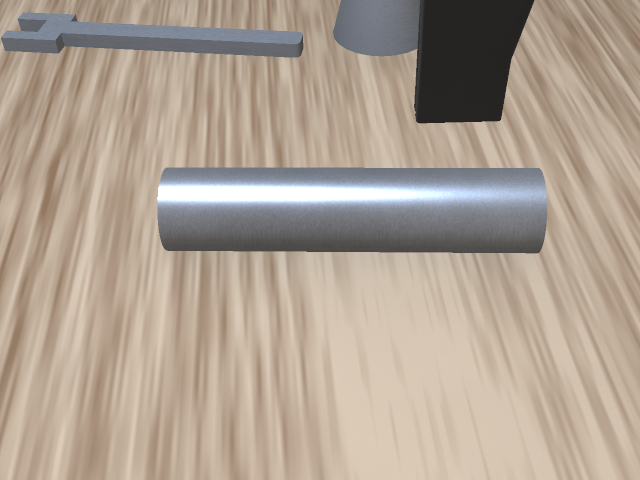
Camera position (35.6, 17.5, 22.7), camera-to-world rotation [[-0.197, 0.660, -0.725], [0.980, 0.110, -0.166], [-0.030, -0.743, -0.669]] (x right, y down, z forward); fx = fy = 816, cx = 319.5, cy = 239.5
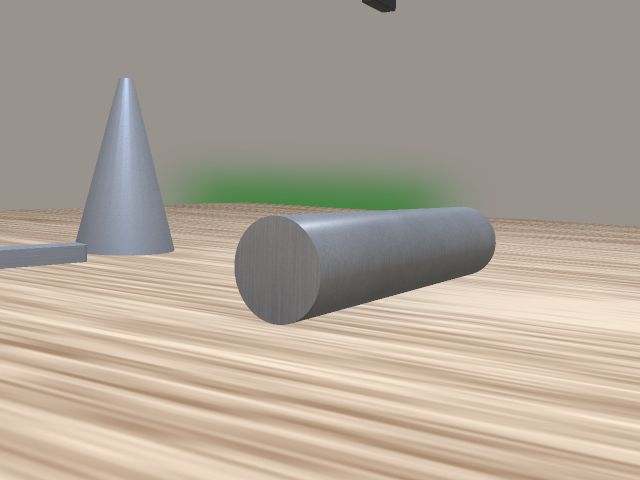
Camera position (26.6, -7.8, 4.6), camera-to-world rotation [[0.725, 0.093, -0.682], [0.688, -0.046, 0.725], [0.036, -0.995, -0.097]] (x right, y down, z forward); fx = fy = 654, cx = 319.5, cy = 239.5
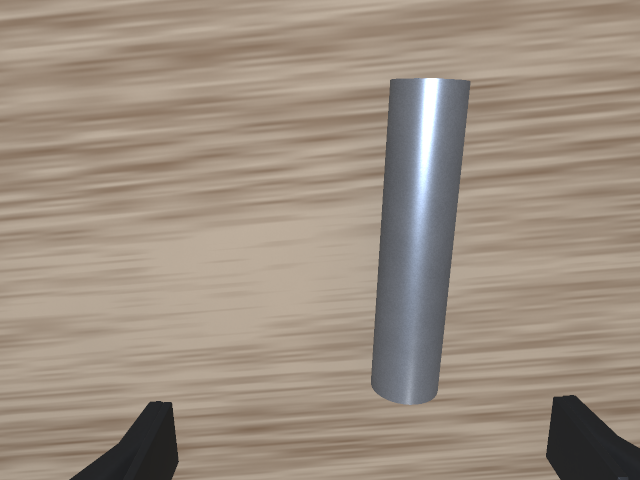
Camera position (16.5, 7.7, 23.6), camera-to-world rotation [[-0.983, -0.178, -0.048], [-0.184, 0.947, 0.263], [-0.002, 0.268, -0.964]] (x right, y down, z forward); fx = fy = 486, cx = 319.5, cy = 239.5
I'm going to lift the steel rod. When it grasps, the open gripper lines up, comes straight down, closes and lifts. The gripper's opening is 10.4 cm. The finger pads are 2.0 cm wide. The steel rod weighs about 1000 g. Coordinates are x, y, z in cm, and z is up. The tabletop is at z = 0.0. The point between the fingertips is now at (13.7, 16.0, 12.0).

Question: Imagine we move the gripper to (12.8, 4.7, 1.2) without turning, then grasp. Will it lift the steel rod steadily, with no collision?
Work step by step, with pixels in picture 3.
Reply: Open fingertips: (295, 52) and (536, 47)
Their height above the table: 1.2 cm
Way in: clear.
Between the pads: nothing. They close 0.2 cm to the side of it.
Answer: No.
